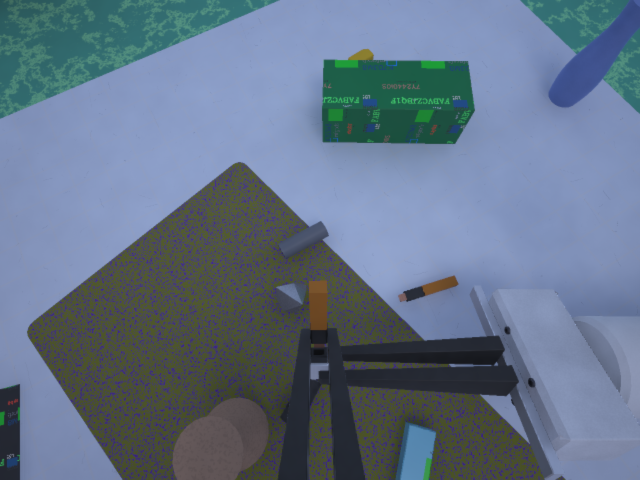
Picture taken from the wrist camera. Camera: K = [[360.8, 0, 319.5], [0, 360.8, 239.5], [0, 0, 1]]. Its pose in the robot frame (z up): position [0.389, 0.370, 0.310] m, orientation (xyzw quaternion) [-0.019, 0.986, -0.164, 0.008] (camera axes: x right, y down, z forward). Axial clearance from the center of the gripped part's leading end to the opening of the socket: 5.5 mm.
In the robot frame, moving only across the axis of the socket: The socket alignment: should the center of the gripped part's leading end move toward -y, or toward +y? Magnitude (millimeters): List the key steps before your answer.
Move to the right ≈ -0.1 mm, along [-1.00, -0.06, -0.01]
Move away from the viewer ≈ -1.2 mm, along [0.06, -0.88, -0.47]
y: -0.1 × -0.06 + -1.2 × -0.88 = 1.1 mm
Final answer: +y, 1.1 mm

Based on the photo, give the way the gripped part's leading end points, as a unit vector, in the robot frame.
[-0.02, 0.47, -0.88]

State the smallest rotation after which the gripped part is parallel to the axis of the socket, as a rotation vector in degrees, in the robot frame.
[0, 0, 0]

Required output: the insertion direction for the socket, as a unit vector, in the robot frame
[-0.02, 0.47, -0.88]

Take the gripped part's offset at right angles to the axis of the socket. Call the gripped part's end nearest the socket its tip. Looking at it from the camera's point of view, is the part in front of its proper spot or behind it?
behind

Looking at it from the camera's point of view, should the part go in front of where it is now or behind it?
front
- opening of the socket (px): (319, 351)
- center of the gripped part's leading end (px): (319, 345)
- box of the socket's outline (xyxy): [313, 349, 324, 354]
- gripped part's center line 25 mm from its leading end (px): (318, 319)
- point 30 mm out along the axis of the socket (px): (318, 321)
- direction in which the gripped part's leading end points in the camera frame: [0.01, 0.73, 0.68]
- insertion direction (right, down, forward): [0.01, 0.73, 0.68]
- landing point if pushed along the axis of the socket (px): (319, 350)
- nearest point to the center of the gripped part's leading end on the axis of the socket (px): (319, 346)
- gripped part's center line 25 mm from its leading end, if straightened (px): (318, 319)
